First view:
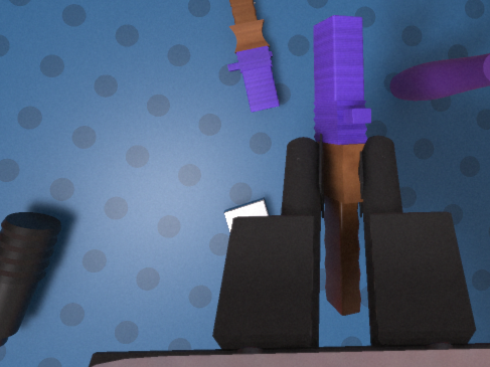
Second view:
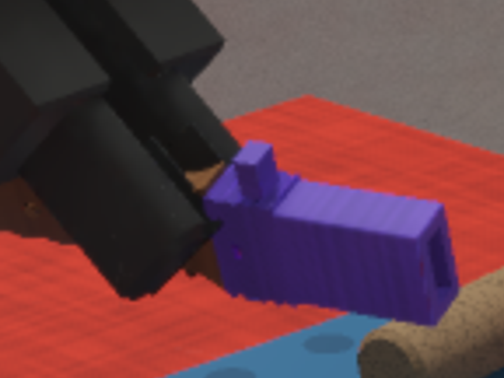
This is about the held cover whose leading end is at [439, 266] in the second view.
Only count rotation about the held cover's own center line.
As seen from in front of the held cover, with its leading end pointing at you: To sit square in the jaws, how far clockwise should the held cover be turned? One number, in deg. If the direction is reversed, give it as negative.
23
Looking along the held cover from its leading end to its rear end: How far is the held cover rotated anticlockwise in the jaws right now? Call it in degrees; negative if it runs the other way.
23
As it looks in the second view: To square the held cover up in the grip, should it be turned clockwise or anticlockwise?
Clockwise
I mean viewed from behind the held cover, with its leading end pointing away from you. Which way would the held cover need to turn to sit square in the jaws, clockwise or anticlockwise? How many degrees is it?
Anticlockwise, 23°
